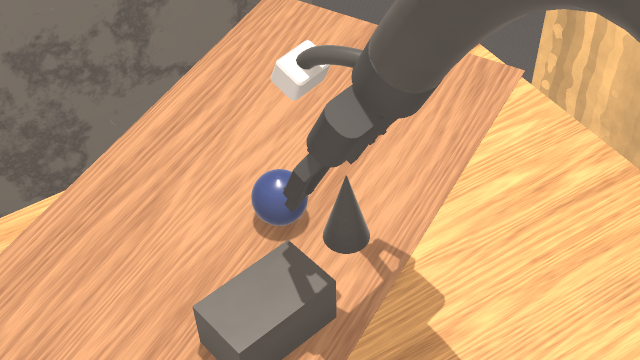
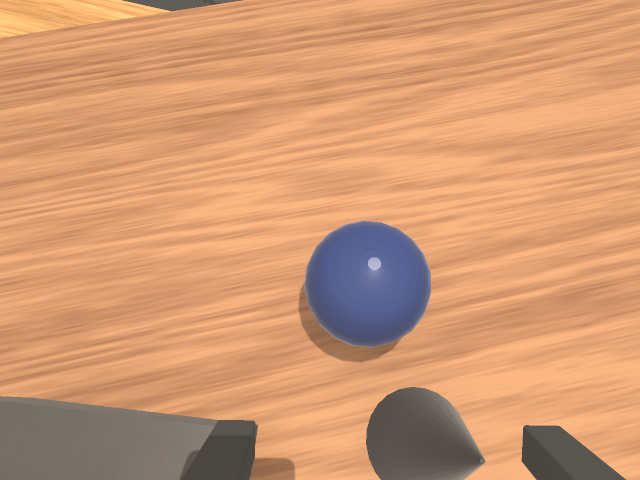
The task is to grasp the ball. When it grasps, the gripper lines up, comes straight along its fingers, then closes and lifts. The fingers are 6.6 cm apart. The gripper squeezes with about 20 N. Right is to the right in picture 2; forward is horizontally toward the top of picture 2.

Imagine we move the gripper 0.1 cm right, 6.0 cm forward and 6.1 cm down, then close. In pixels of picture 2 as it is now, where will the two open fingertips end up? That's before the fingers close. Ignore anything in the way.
[283, 276] and [438, 279]

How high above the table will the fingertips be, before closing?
3.2 cm

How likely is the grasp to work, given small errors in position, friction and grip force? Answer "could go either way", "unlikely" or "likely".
likely
